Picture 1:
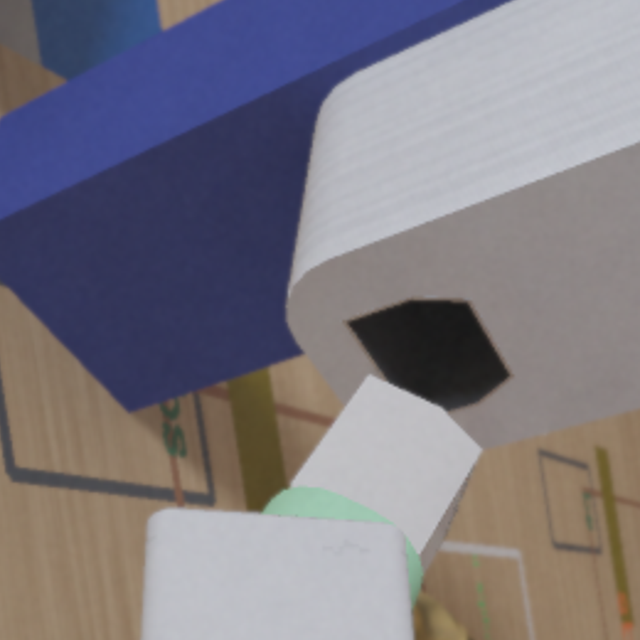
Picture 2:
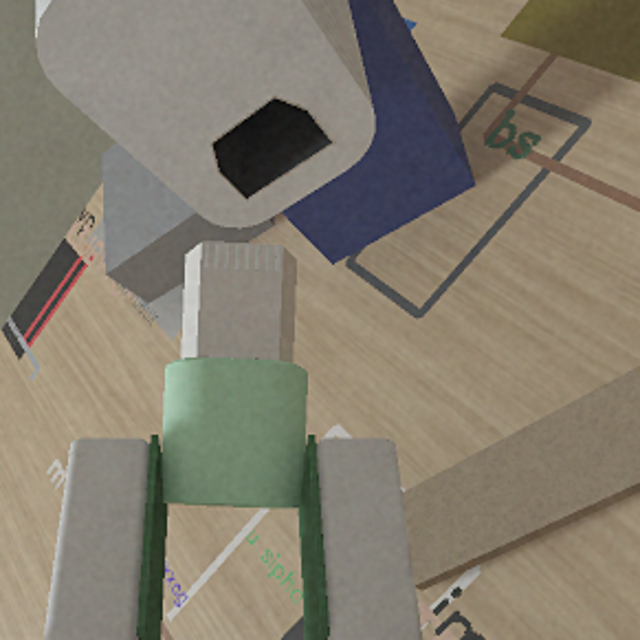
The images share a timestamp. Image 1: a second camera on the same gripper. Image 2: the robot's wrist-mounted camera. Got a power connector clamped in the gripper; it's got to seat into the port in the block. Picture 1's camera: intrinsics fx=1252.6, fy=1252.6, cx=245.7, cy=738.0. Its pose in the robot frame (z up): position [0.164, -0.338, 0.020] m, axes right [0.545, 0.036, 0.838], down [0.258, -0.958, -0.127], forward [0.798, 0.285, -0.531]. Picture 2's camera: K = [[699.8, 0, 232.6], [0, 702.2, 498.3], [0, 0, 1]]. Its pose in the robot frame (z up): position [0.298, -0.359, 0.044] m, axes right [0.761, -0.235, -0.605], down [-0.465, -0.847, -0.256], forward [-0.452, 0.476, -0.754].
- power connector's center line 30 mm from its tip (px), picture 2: (233, 450)
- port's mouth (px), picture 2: (266, 147)
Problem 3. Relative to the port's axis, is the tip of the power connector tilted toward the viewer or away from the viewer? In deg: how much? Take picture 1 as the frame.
away, 11°
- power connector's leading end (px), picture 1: (408, 464)
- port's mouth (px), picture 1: (434, 356)
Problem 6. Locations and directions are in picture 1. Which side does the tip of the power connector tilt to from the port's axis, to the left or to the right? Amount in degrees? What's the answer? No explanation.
right, 19°
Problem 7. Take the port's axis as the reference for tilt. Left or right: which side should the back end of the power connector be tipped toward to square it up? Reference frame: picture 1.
Right
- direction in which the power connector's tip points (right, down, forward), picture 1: [0.46, -0.72, 0.52]
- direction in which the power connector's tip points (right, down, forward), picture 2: [0.04, -1.00, 0.04]
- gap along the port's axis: 20.3 mm
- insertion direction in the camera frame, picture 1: [0.14, -0.89, 0.43]
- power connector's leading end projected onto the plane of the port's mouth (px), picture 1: (423, 314)
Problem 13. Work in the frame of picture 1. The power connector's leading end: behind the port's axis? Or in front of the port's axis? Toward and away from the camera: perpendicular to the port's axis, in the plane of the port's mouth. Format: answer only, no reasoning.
in front
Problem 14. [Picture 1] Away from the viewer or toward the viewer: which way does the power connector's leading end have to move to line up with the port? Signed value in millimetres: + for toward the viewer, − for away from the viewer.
-6.3
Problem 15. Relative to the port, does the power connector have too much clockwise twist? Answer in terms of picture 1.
Yes.
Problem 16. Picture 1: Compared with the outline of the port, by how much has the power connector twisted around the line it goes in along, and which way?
Clockwise, 38°.
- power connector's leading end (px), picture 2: (241, 258)
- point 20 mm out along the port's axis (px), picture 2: (280, 242)
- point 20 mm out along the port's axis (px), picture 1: (421, 501)
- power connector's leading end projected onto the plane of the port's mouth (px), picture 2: (229, 163)
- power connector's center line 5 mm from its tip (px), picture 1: (388, 495)
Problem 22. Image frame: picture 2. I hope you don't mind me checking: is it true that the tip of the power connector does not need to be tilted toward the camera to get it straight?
Yes
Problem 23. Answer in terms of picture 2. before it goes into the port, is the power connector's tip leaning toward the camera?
yes
